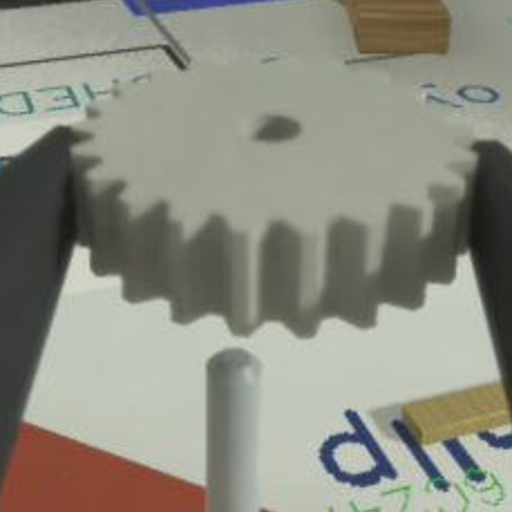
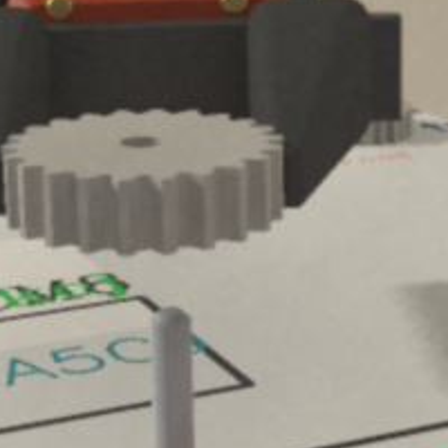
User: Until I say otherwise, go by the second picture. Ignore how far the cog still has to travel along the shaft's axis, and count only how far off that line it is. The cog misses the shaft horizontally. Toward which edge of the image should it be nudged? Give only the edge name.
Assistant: right
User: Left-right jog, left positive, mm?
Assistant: -3 mm
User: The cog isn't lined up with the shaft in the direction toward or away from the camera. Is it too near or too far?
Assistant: Too near
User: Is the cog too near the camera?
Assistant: Yes
